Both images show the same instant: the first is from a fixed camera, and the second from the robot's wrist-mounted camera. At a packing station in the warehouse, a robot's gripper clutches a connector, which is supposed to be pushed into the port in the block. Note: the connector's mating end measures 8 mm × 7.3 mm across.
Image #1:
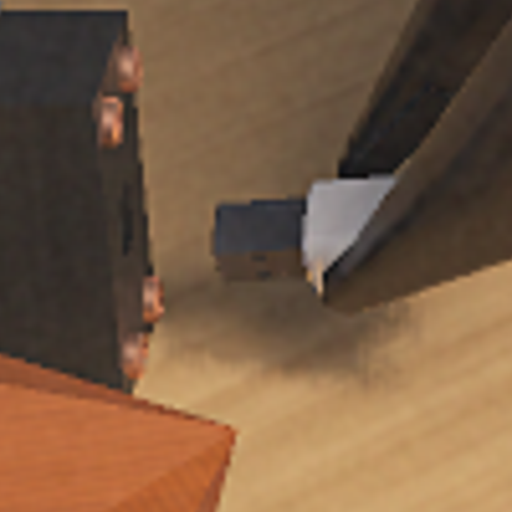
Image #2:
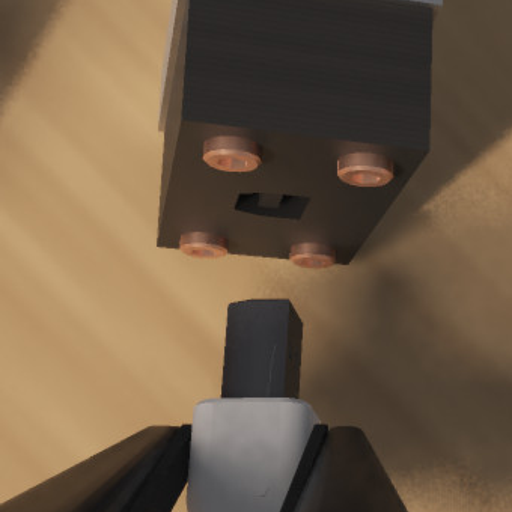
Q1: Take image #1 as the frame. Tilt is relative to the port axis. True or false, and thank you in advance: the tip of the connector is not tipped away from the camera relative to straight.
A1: False
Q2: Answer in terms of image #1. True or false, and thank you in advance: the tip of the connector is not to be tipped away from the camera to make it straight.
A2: True
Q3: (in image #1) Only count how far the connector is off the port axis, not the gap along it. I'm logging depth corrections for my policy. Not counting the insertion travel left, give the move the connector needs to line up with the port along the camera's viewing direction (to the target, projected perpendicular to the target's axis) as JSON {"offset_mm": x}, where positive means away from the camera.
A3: {"offset_mm": -2.4}
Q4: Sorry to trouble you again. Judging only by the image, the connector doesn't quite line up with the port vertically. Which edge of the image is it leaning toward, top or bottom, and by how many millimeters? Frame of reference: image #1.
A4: Bottom, 3.3 mm
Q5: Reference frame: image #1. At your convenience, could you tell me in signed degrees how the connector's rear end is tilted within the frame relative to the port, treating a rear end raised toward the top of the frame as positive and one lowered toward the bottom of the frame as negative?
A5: +4°
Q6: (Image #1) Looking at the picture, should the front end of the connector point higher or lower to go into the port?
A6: higher
